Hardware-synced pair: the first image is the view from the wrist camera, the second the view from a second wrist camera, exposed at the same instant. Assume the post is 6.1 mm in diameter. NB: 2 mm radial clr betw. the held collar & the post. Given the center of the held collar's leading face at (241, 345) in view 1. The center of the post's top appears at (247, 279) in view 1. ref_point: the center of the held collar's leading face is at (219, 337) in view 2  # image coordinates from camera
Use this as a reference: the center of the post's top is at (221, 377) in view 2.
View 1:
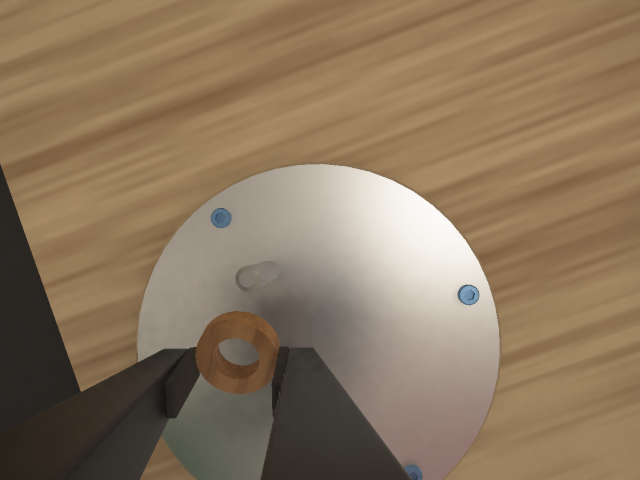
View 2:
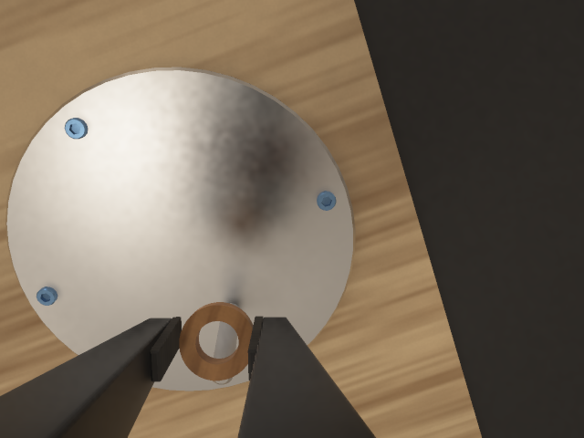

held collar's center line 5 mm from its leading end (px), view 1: (236, 358)
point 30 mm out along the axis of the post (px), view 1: (214, 291)
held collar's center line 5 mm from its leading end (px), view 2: (217, 342)
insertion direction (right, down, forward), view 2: [-0.06, -0.30, 0.95]
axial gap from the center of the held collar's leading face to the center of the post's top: 0.004 m
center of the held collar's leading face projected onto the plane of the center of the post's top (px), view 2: (221, 329)
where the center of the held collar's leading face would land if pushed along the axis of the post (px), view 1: (244, 342)
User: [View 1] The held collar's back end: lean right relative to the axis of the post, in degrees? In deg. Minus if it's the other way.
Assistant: 0
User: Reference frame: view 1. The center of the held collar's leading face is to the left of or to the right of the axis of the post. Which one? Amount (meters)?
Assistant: left, 0.001 m
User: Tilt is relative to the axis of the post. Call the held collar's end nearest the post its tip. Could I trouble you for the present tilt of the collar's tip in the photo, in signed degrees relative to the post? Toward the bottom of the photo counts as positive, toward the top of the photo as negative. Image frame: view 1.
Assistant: -20°
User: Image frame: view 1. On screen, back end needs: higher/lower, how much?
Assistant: Higher, 20°
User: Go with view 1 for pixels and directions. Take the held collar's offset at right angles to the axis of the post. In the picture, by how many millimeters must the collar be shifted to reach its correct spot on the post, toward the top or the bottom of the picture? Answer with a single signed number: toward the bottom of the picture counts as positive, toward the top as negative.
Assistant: -15 mm
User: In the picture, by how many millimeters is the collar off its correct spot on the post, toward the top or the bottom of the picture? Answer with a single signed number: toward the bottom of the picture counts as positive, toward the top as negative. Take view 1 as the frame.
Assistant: +15 mm
